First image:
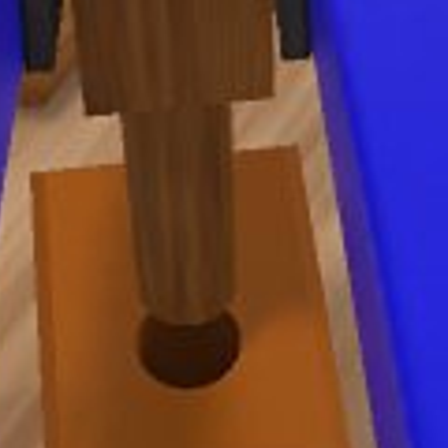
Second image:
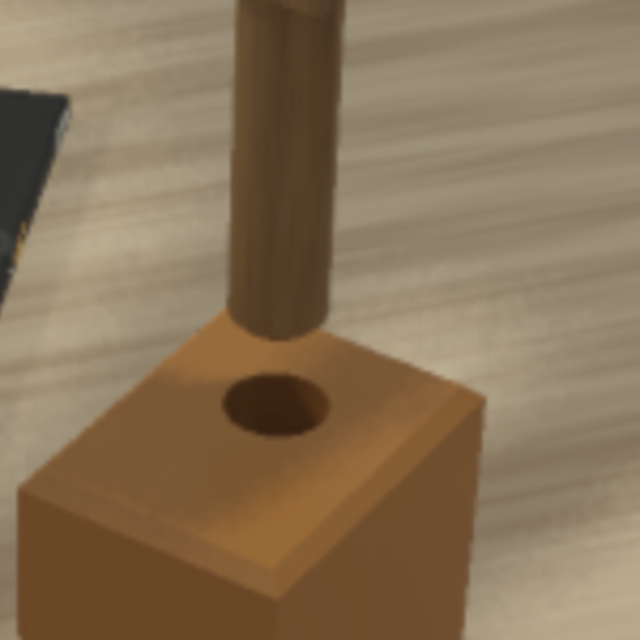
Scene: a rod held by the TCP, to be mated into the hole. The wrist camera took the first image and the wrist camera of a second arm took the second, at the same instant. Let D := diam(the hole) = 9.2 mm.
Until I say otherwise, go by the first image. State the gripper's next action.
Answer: It's lined up and straight, so guide it straight in.
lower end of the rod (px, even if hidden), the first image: (187, 286)
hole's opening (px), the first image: (188, 341)
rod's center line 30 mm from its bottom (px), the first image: (172, 62)
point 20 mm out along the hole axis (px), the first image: (178, 208)
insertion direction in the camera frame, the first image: [0.05, 0.72, 0.69]
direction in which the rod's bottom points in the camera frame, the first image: [0.05, 0.72, 0.69]
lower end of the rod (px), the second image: (277, 318)
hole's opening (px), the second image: (276, 404)
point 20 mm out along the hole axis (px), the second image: (285, 203)
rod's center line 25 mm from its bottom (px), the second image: (288, 52)
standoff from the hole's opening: 8.7 mm
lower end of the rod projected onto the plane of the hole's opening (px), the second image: (273, 403)
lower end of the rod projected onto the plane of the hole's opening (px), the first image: (191, 341)
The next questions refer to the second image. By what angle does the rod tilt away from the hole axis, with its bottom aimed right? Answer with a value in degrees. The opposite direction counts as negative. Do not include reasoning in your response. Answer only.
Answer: 0
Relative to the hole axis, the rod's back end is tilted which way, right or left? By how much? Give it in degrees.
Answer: 0°
